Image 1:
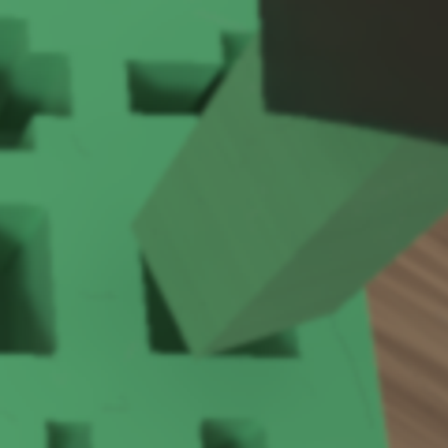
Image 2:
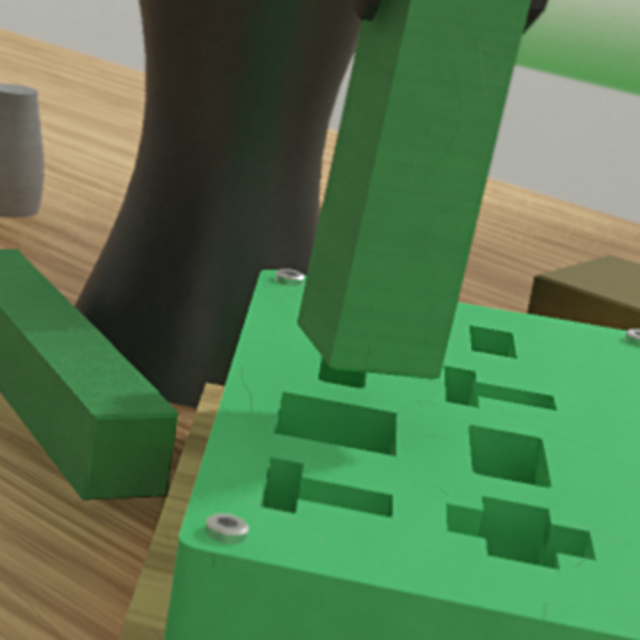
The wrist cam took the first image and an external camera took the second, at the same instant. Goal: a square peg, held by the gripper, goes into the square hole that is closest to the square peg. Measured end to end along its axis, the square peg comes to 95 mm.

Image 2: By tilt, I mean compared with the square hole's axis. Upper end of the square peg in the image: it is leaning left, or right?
right
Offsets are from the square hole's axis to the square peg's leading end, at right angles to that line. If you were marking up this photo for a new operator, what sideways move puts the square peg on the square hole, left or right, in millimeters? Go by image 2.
Left, 2.3 mm
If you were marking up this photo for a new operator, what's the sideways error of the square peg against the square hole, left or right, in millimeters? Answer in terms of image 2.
Right, 2.3 mm
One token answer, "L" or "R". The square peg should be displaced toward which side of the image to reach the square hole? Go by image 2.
L
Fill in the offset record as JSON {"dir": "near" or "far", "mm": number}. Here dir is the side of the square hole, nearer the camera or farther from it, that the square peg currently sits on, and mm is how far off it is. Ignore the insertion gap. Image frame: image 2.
{"dir": "far", "mm": 2.1}
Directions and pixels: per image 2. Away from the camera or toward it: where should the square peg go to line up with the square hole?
Toward it
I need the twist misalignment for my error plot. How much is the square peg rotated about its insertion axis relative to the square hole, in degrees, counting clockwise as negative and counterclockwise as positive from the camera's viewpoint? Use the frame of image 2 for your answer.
20°
